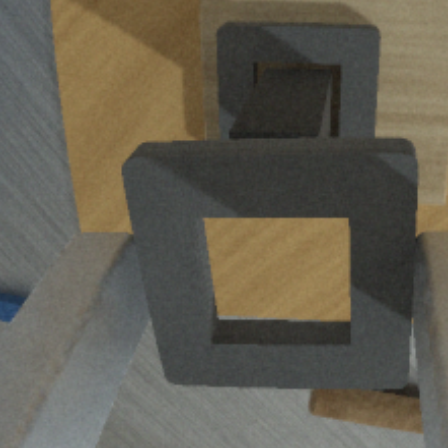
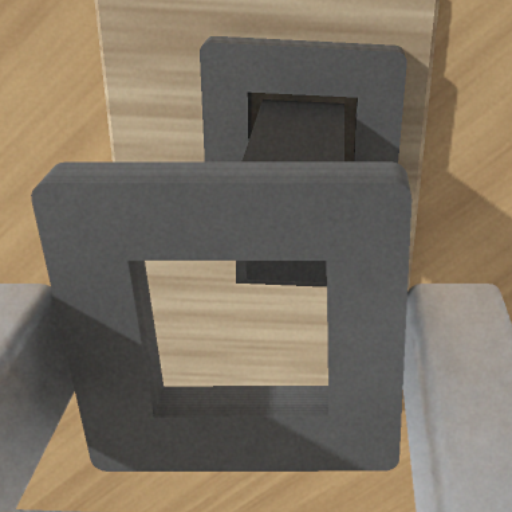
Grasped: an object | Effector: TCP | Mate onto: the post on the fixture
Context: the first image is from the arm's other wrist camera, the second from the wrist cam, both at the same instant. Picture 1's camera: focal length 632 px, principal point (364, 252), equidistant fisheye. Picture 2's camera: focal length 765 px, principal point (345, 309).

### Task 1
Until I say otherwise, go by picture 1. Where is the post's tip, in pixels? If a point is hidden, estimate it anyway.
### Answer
(273, 177)

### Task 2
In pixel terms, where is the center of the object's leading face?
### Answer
(279, 262)

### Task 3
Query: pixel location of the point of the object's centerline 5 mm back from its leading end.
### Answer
(275, 279)

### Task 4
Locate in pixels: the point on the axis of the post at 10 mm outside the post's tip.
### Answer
(266, 200)

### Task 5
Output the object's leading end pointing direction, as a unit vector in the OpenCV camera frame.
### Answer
[0.00, -0.51, 0.86]

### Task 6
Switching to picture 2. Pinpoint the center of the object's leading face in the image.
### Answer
(240, 315)

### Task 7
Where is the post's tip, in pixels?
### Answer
(287, 244)

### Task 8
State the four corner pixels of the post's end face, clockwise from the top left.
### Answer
(244, 203), (330, 207), (327, 282), (246, 279)

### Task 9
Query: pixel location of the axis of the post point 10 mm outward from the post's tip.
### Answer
(283, 273)

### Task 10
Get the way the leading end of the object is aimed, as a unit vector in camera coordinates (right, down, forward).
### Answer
[0.00, -0.52, 0.86]

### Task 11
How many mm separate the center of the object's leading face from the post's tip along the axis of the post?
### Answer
26.8 mm

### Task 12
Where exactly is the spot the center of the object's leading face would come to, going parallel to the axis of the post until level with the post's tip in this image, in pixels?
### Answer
(260, 228)

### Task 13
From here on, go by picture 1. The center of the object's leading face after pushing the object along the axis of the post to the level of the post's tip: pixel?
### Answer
(295, 190)

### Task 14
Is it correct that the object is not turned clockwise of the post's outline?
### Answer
Yes

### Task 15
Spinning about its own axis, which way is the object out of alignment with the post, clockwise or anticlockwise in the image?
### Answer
It's out anticlockwise.

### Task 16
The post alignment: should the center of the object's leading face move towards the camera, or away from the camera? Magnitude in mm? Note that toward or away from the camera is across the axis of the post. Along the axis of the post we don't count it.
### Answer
Towards, 1.4 mm

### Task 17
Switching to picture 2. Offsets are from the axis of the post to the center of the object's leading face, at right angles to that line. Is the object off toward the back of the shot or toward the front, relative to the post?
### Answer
Toward the front
